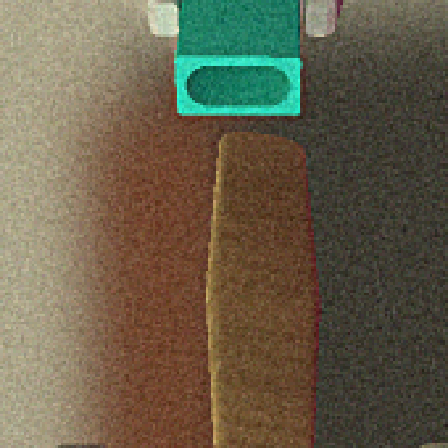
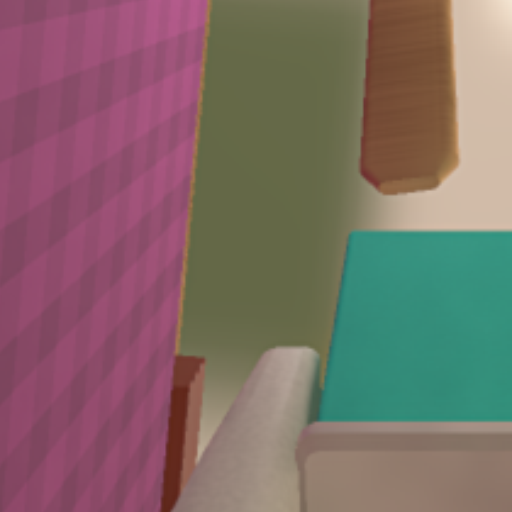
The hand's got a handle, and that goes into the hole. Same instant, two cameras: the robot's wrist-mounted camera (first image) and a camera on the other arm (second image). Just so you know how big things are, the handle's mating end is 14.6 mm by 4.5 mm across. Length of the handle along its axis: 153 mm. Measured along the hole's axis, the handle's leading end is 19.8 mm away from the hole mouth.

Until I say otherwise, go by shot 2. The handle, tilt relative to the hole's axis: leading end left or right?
Right

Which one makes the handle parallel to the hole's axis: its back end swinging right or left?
Right

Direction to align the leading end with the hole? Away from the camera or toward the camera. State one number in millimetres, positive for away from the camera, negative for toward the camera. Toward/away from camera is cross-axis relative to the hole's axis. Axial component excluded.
3

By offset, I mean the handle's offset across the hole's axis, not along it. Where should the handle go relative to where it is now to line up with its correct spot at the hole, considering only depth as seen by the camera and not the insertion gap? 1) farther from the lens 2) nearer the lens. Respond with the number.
1

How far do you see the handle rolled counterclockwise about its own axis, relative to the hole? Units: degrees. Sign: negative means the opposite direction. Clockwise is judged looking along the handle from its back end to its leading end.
-9

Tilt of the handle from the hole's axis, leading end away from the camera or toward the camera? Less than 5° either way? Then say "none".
Away

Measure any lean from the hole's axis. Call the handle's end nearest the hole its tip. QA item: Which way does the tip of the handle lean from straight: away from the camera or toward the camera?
The tip leans 18° away from the camera.
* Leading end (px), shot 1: [262, 141]
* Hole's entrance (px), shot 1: [238, 86]
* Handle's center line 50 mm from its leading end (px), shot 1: [262, 274]
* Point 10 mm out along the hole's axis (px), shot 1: [236, 119]
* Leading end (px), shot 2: [409, 185]
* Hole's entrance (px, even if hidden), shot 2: [443, 278]
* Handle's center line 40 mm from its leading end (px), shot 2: [410, 17]
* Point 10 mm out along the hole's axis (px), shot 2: [443, 238]
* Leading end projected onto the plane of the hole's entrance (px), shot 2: [404, 259]
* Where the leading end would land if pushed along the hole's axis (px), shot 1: [263, 74]

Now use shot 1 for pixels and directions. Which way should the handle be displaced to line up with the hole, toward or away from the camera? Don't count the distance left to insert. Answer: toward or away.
away

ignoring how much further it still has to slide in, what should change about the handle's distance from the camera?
make it farther
